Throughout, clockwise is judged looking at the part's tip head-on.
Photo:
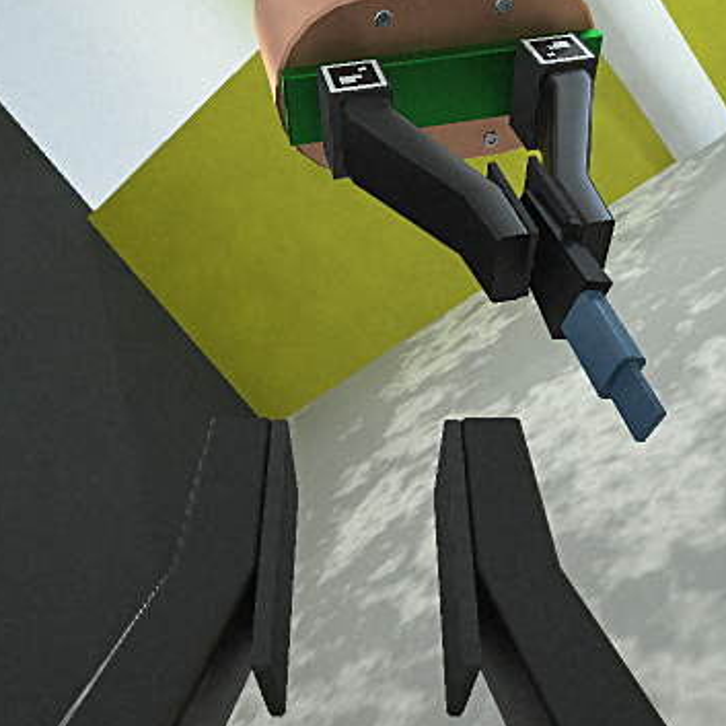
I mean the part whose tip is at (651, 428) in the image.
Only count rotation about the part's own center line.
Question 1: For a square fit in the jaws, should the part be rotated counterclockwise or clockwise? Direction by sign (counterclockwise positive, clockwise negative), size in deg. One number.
18
